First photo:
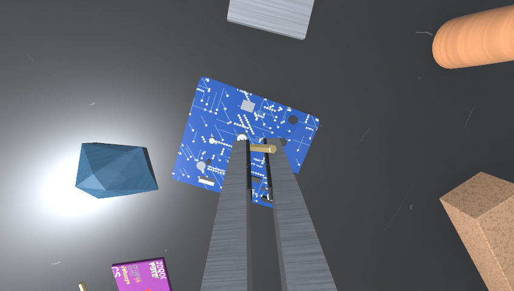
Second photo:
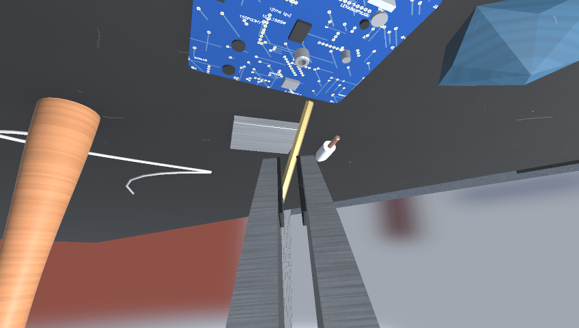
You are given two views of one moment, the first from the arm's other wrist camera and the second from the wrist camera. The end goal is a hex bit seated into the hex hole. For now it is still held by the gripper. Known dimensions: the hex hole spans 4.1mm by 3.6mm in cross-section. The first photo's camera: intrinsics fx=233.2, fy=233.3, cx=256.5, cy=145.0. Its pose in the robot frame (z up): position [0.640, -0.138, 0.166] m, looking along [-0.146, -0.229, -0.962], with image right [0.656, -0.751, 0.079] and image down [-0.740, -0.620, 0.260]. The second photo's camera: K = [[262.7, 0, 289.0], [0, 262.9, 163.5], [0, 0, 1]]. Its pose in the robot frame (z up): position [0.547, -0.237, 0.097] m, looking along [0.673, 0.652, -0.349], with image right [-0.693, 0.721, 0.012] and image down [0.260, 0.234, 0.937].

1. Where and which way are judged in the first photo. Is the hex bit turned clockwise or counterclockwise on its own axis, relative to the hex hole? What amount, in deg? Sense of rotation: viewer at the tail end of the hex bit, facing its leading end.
Unclear from this view: probably between 6° clockwise and 35° counterclockwise. A closer look or another angle would help.

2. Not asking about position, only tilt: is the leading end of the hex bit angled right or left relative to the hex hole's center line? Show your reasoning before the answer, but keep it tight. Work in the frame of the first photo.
Leading end at (237, 146)
30 mm back along its center line: (255, 147)
If it were straight, that would be at (237, 163)
The difference has a component of 18.4 px right
At about 2.11 px/mm, that's 18.4 / 2.11 = 8.7 mm
Its tail end leans asin(8.7 / 30) = 17° that way, so its leading end points left
=> left

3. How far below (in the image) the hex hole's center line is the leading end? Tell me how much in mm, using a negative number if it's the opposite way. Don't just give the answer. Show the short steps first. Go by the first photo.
Leading end at (237, 146), hex hole at (242, 138)
Gap along the axis ≈ 21.0 mm
Pushed straight in, it lands at (237, 138)
Its miss has a component of 0.6 px up in the image
Scale that way ≈ 1.43 px/mm
Offset = 0.6 / 1.43 = 0.4 mm
=> -0.4

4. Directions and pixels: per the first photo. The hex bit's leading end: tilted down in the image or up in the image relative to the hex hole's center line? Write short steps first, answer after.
Leading end at (237, 146)
30 mm back along its center line: (255, 147)
If it were straight, that would be at (237, 163)
The difference has a component of 13.8 px up in the image
At about 2.02 px/mm, that's 13.8 / 2.02 = 6.8 mm
Its tail end leans asin(6.8 / 30) = 13° that way, so its leading end points down in the image
=> down

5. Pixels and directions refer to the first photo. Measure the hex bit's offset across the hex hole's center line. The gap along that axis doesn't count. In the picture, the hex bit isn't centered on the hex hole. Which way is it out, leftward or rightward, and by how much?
Leftward, 3.0 mm

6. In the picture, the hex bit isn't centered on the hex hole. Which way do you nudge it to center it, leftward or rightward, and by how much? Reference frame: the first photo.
Rightward, 3.0 mm
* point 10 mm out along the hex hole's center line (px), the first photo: (242, 142)
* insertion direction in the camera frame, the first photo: [-0.08, -0.26, 0.96]
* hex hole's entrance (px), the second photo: (302, 62)
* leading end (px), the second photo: (310, 102)
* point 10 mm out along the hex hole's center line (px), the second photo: (302, 80)
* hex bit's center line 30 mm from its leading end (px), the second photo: (290, 167)
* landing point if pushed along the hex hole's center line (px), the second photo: (308, 63)
